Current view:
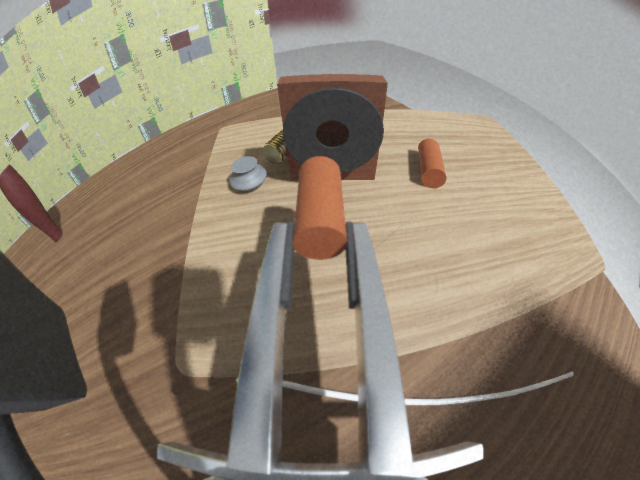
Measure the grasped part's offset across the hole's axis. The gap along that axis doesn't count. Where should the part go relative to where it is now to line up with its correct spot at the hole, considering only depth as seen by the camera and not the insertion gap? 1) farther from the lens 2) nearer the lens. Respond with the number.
1
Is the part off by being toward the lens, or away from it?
Toward the lens, 3.4 mm.
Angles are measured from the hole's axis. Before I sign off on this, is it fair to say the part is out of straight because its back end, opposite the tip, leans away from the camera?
No
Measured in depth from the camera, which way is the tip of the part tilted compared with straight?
Away from the camera
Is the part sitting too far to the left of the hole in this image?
Yes
